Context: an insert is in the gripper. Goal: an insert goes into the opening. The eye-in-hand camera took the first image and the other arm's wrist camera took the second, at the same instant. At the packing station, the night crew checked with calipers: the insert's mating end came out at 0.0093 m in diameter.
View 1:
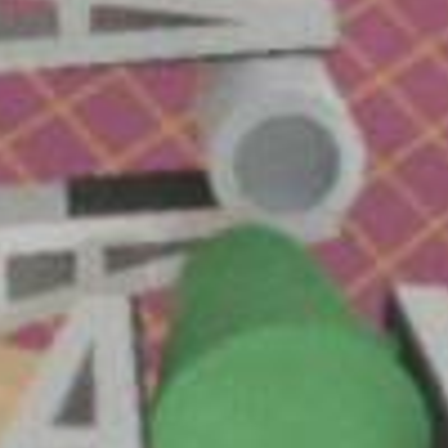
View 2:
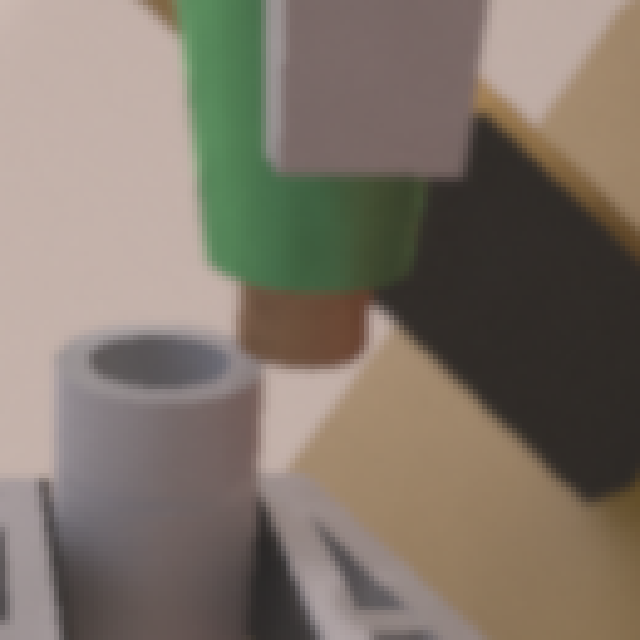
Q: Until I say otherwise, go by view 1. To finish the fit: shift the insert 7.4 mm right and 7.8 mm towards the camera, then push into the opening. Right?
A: Yes. It's already straight, so go ahead.
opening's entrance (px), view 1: (287, 165)
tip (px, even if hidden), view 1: (241, 268)
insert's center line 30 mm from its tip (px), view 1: (276, 409)
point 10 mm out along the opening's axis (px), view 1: (300, 199)
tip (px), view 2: (302, 346)
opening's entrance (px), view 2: (159, 360)
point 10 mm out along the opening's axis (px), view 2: (162, 230)
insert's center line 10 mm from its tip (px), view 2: (309, 210)
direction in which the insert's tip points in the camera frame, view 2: [0.02, 0.92, 0.39]
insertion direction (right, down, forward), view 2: [0.02, 0.92, 0.39]
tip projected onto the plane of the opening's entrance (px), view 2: (299, 385)
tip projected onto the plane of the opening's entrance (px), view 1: (238, 257)
